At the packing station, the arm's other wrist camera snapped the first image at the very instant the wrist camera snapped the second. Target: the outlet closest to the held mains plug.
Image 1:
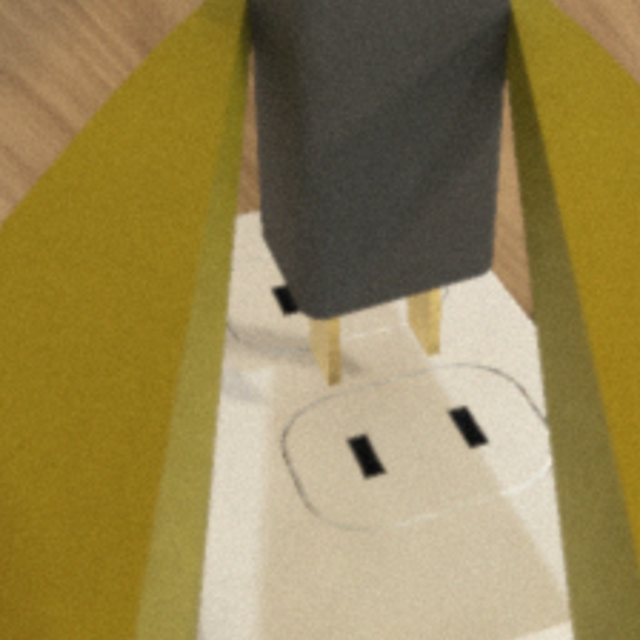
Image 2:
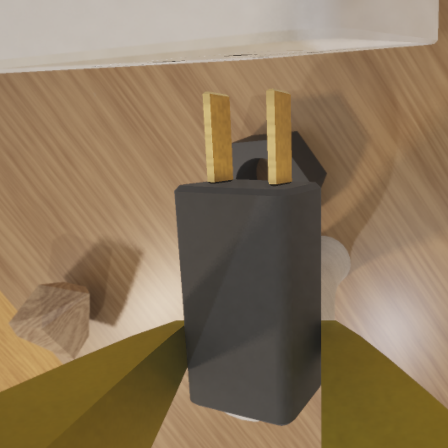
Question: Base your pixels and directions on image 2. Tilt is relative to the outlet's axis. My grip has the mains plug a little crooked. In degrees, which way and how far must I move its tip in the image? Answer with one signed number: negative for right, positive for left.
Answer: 6°
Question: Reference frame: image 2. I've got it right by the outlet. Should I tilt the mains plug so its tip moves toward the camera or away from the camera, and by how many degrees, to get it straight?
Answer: Tip toward the camera, 8°
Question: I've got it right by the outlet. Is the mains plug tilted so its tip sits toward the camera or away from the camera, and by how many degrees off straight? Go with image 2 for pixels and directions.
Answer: Tip away from the camera, 8°
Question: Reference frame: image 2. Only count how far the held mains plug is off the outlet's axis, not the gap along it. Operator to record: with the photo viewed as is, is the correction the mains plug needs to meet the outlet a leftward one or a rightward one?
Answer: Leftward
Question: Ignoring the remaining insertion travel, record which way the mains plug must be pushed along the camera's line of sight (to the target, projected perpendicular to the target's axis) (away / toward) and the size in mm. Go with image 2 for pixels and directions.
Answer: Toward, 8.2 mm
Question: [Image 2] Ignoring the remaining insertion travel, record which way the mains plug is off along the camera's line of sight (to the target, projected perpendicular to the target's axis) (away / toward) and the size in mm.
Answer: Away, 8.2 mm
